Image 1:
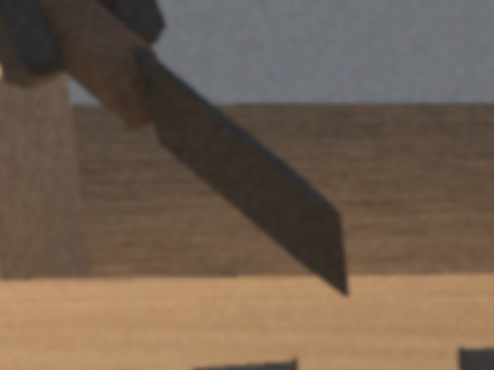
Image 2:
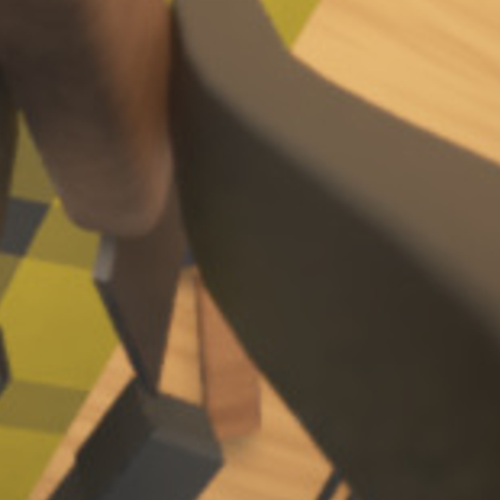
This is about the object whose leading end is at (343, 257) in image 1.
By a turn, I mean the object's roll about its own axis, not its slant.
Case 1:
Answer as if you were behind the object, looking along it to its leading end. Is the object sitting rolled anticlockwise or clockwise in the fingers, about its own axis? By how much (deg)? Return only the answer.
clockwise, 13 degrees
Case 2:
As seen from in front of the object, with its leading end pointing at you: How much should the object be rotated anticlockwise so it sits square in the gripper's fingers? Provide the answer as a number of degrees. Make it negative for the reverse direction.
-13
